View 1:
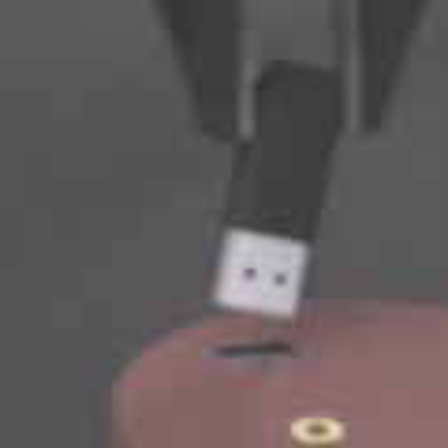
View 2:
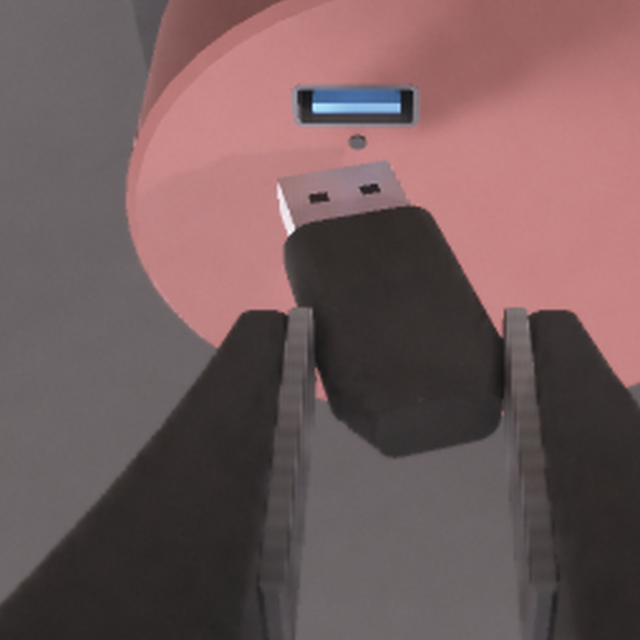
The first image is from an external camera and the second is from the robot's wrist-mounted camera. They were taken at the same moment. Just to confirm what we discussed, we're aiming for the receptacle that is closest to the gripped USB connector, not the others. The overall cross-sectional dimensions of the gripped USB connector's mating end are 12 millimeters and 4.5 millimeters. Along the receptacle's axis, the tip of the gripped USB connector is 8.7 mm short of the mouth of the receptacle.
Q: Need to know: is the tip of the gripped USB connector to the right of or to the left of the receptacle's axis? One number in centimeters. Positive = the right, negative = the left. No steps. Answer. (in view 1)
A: -0.09
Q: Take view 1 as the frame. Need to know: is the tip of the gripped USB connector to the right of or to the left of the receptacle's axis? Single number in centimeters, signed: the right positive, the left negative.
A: -0.09
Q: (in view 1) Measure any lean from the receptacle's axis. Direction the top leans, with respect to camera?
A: Away from the camera.
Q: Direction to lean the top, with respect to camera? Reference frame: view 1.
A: Toward the camera.
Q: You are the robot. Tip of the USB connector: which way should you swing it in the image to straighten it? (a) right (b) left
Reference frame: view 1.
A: a
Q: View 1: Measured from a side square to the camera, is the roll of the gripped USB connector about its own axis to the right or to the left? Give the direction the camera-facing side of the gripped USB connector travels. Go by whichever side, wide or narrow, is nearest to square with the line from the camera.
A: Right
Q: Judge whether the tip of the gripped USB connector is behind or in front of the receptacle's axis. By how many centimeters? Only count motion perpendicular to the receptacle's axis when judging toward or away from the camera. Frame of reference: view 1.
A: 0.39 cm in front
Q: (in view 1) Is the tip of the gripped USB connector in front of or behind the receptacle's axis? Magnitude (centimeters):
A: 0.39 cm in front
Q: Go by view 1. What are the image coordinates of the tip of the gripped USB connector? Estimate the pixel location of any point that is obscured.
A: (252,310)
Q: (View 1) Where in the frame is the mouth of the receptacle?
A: (256,350)
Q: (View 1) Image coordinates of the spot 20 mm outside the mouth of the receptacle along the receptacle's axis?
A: (262,234)
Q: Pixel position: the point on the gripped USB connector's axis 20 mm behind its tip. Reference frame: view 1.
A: (278,185)
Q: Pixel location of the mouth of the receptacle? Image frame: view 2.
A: (355,106)
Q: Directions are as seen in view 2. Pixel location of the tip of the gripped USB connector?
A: (334,186)
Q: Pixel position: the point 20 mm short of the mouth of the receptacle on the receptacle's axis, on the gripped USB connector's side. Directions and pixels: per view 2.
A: (349,246)
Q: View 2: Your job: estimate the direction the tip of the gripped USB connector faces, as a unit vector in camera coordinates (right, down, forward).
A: [-0.26, -0.49, 0.83]
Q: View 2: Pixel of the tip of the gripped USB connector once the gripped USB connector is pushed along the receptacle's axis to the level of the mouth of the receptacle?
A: (337,128)
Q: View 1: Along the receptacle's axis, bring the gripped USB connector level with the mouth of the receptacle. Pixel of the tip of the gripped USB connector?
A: (250,360)
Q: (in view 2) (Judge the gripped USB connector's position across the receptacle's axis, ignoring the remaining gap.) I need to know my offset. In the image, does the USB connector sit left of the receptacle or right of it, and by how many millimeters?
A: Left of it, 1.9 mm
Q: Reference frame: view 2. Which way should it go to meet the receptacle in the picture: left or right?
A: Right
